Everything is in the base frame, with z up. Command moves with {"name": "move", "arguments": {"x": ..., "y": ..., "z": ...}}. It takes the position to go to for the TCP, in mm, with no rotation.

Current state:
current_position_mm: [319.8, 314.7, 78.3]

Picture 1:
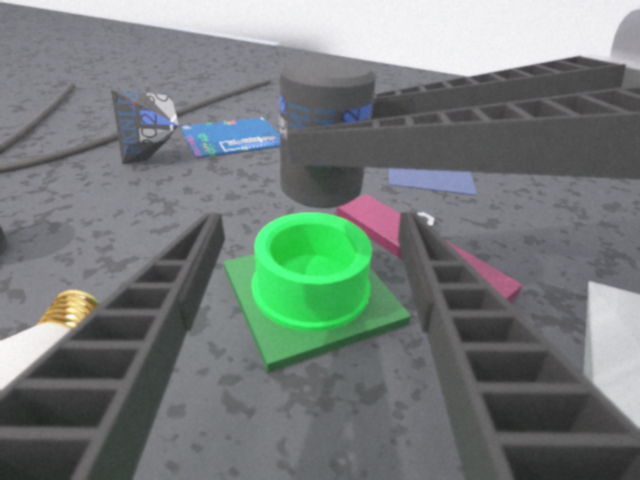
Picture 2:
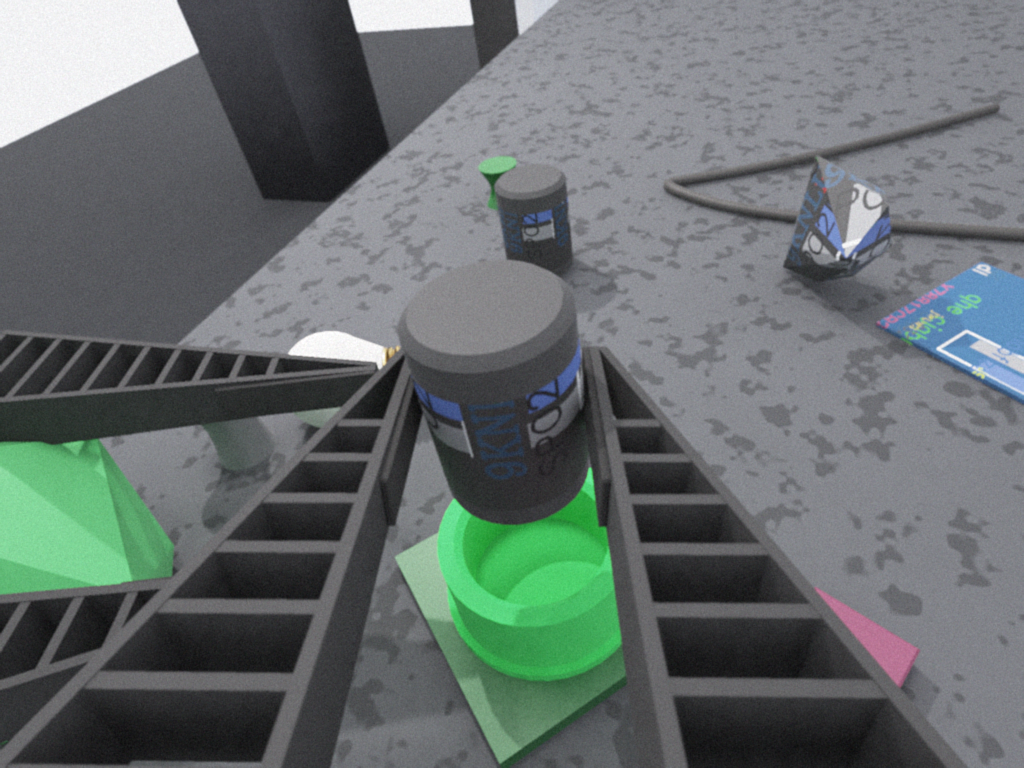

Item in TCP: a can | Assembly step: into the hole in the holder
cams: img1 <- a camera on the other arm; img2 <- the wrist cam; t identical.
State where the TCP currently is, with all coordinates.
[319.8, 314.7, 78.3]
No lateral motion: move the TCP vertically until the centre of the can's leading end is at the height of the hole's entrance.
{"name": "move", "arguments": {"x": 319.8, "y": 314.7, "z": 51.9}}
